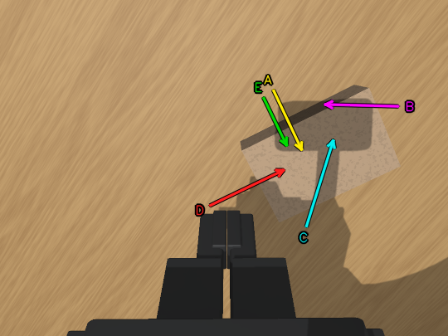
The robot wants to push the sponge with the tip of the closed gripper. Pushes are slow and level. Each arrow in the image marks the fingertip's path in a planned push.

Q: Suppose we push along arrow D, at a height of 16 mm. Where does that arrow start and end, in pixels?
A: From (210, 205) to (283, 170)

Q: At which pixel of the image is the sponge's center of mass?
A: (316, 153)

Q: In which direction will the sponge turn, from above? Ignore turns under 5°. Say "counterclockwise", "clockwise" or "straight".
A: straight
